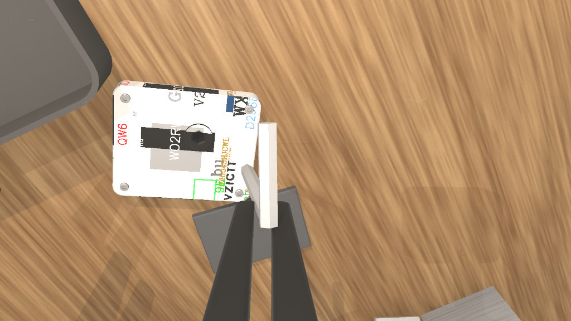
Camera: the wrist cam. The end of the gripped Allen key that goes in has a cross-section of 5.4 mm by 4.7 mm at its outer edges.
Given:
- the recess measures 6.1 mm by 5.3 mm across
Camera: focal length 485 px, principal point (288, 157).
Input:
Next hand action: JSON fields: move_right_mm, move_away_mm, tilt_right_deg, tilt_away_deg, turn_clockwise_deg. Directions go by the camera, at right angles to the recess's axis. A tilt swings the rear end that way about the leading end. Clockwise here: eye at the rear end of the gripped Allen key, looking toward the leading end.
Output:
{"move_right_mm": -20.1, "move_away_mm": -4.4, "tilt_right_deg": -1, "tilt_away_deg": 16, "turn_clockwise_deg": 6}
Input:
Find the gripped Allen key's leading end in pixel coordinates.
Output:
(246, 170)
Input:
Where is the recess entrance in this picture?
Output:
(198, 137)
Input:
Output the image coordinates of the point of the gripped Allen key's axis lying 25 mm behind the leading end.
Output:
(252, 181)
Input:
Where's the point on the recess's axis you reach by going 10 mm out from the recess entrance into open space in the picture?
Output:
(198, 146)
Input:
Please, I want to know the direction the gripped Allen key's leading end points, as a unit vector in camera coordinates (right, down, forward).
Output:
[-0.17, -0.15, 0.98]
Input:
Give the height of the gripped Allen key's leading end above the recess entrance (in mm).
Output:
28
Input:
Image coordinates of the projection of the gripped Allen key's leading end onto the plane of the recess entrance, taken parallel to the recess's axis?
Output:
(242, 143)
